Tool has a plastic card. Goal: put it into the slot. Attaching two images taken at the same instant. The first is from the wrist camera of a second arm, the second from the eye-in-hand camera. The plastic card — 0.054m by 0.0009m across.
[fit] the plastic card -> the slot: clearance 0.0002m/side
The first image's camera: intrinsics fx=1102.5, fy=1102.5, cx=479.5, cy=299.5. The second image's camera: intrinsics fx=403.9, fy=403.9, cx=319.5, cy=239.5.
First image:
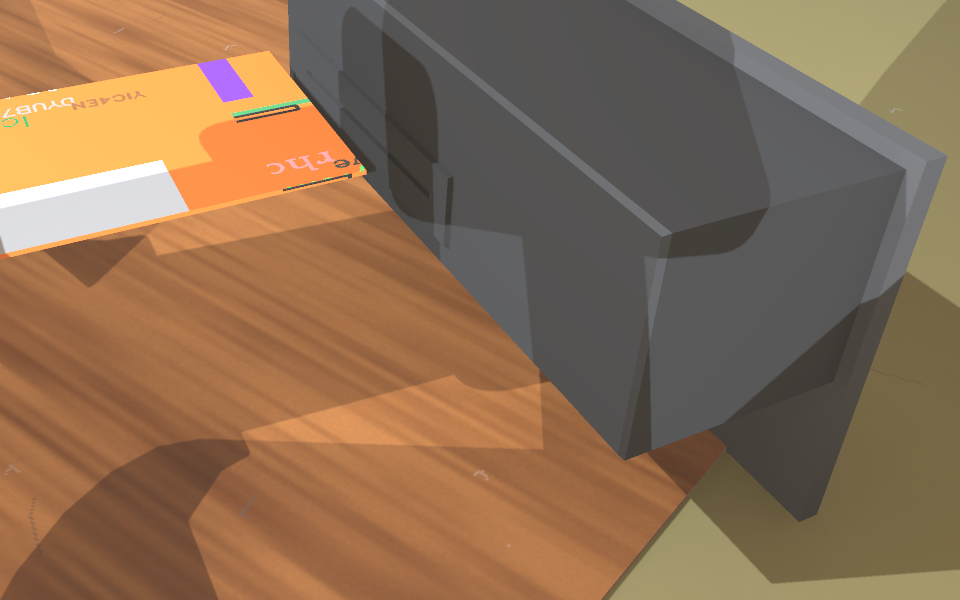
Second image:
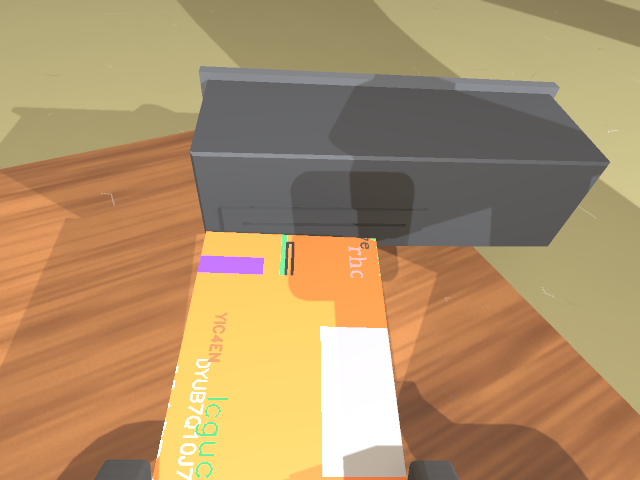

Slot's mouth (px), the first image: [362, 127]
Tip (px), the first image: [314, 107]
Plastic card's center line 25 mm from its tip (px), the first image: [187, 132]
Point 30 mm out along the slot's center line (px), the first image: [209, 156]
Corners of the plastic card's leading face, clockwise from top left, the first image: [272, 53], [364, 166], [364, 170], [272, 57]
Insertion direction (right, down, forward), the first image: [0.86, -0.24, 0.44]
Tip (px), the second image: [292, 235]
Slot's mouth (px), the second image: [325, 224]
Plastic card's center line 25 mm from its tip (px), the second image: [289, 303]
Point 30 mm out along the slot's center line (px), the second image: [334, 300]
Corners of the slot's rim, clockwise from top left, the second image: [245, 222], [403, 223], [402, 226], [245, 225]
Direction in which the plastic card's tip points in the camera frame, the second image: [-0.01, -0.78, 0.63]
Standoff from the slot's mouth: 5.0 mm
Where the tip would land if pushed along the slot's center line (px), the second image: [291, 224]
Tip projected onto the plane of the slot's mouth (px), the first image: [338, 102]
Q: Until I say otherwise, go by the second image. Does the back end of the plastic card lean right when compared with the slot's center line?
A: No
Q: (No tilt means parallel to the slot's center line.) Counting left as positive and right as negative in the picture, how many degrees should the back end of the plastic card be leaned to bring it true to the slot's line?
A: -3.2°
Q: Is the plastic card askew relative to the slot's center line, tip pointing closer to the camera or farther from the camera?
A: Closer
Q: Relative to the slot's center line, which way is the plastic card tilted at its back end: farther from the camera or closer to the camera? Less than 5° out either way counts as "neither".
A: neither
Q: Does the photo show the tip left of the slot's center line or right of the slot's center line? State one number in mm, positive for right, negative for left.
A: -11.2
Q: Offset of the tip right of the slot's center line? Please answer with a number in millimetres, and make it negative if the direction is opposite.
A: -11.2
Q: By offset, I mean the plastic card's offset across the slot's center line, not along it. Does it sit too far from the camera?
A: No.
